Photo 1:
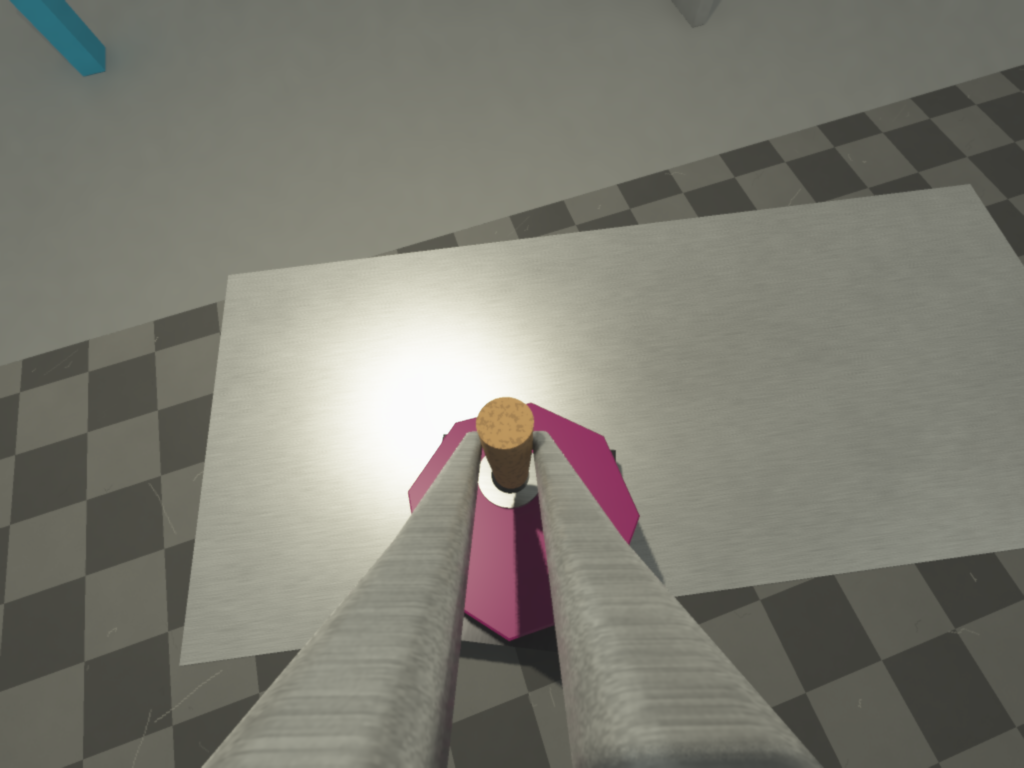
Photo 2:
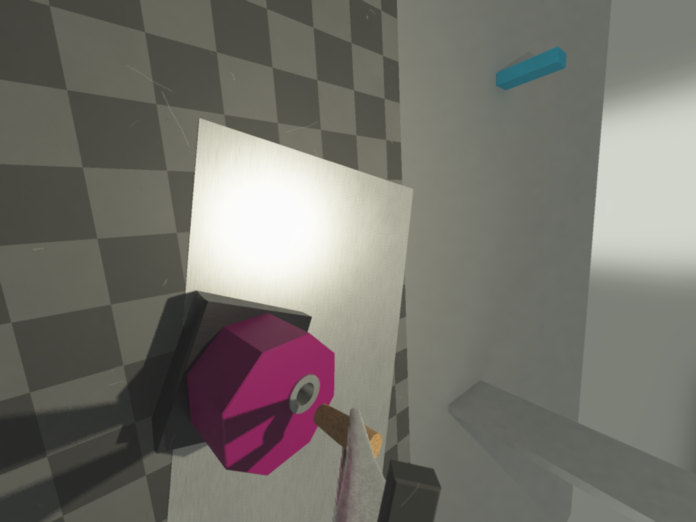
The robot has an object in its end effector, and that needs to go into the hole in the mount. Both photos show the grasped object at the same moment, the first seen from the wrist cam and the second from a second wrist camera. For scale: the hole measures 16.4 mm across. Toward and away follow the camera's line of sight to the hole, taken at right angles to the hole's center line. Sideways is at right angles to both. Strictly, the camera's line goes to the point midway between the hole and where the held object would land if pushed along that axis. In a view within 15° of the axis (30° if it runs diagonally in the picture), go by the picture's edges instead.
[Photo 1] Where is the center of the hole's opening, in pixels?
[510, 474]

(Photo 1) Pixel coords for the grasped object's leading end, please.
[511, 471]

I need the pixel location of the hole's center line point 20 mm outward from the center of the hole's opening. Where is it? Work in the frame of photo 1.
[509, 457]

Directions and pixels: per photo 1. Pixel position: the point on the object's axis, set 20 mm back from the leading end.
[508, 450]

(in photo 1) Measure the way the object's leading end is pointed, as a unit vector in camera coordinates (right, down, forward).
[0.04, 0.52, 0.85]

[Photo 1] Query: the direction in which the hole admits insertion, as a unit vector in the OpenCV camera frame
[0.00, 0.53, 0.85]

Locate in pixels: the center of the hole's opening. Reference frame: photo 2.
[305, 394]

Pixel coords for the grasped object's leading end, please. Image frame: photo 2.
[320, 413]

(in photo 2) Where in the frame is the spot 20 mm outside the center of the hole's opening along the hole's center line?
[325, 407]

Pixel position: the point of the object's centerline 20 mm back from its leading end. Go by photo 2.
[344, 429]

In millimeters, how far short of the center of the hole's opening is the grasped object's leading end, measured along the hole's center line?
23 mm

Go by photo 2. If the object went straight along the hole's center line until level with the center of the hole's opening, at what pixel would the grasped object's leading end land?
[297, 396]

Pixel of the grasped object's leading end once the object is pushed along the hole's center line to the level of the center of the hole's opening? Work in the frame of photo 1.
[511, 490]

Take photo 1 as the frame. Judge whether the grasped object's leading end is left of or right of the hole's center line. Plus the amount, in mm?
0 mm

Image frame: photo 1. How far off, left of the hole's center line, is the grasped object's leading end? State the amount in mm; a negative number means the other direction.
0

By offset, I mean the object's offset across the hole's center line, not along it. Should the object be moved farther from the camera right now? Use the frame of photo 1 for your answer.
Yes

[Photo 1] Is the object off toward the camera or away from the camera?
toward the camera

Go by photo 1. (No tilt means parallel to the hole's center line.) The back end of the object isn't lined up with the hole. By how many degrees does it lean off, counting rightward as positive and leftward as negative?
-2°

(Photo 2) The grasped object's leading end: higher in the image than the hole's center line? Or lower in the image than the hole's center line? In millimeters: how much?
4 mm lower
